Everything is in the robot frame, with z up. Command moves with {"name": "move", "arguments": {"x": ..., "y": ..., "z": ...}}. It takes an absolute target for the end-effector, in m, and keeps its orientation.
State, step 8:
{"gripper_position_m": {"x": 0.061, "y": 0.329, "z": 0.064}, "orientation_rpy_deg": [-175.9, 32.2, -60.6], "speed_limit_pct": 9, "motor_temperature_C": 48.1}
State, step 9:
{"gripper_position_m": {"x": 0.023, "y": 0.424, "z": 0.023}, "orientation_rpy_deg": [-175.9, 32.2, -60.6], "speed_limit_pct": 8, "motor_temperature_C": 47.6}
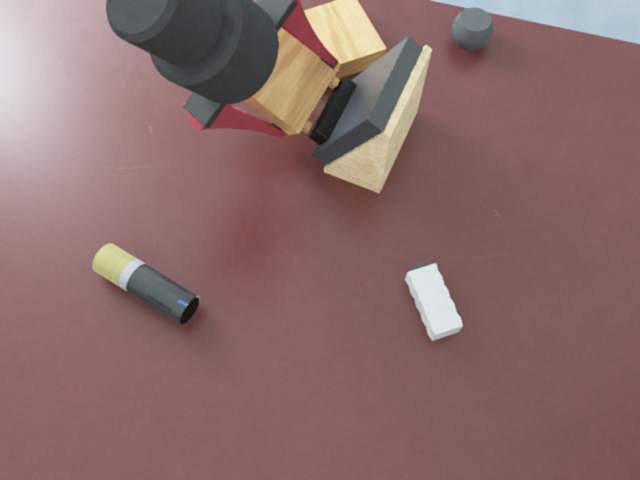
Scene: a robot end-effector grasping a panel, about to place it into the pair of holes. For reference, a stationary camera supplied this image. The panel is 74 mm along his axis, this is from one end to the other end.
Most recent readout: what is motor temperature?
47.6 C

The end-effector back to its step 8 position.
{"name": "move", "arguments": {"x": 0.061, "y": 0.329, "z": 0.064}}
